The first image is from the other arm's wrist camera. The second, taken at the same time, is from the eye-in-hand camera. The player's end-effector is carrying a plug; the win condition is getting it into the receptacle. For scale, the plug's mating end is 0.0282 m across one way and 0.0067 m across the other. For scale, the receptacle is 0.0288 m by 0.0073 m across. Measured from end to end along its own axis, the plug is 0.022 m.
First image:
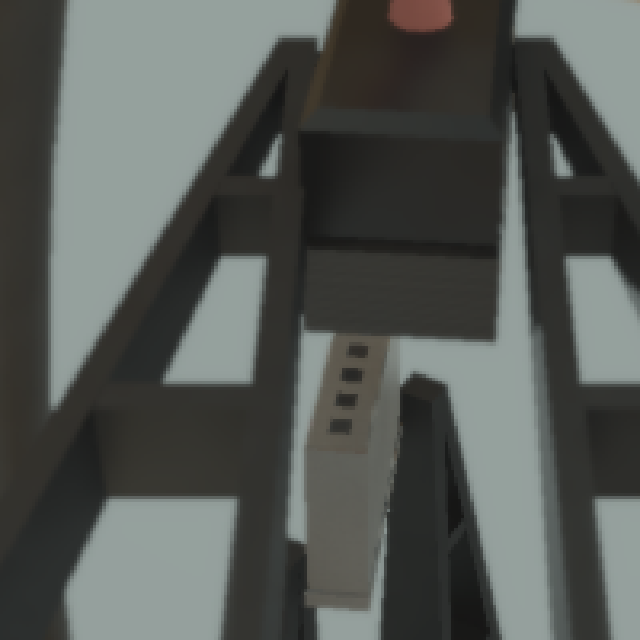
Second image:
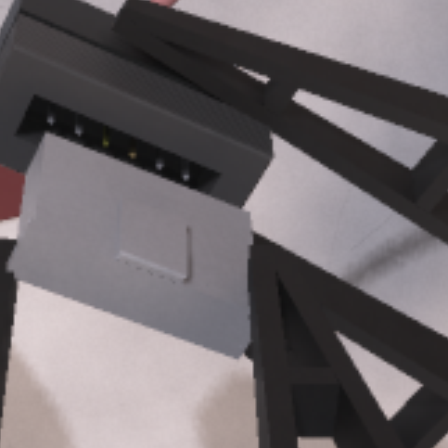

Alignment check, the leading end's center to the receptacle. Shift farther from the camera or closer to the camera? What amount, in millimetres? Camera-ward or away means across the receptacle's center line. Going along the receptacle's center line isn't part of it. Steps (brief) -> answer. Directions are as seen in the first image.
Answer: The first image: leading end at (354, 362), receptacle at (418, 221)
The second image: leading end at (139, 192), receptacle at (119, 155)
Let g be the gap along the axis, d the offset away from the first image's camera, and s the offset to the right in the first image
s ≈ -6.8 mm
In the first image it looks 15.6 mm out along the axis: 0.83 g - 0.56 d - 0.01 s = 15.6
In the second image it looks 2.8 mm across the axis (right is positive): -0.88 d - 0.48 s = 2.8
Solving: g = 19.1 mm, d = 0.5 mm
Answer: 0.5 mm closer
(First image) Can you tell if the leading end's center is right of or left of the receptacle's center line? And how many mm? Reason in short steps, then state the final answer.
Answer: Leading end at (354, 362), receptacle at (418, 221)
Gap along the axis ≈ 19.1 mm
Pushed straight in, it lands at (353, 219)
Its miss has a component of 64.8 px left
Scale that way ≈ 9.6 px/mm
Offset = 64.8 / 9.6 = 6.8 mm
Answer: 6.8 mm left
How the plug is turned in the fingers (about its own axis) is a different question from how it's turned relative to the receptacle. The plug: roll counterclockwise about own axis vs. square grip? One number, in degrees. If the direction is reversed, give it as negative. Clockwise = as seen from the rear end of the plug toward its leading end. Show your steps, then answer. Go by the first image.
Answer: Across its leading end, its midline runs from (324, 360) to (385, 365)
Square in the fingers, that would run from (328, 353) to (381, 372)
So it's rolled about 23° clockwise
Answer: -23
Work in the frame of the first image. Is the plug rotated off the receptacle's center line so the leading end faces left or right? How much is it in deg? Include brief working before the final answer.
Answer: Leading end at (354, 362)
20 mm back along its center line: (356, 498)
If it were straight, that would be at (356, 498)
The difference has a component of 0.0 px right
At about 8.62 px/mm, that's 0.0 / 8.62 = 0.0 mm
Its rear end leans asin(0.0 / 20) = 0° that way
Answer: 0°
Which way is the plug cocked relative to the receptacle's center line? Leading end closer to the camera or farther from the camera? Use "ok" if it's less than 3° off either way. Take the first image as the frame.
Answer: ok
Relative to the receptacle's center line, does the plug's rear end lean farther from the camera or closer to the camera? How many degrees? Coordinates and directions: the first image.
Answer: 0°
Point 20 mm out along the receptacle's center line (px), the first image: (416, 372)
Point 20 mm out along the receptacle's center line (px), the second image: (115, 235)
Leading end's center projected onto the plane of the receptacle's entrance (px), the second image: (141, 117)
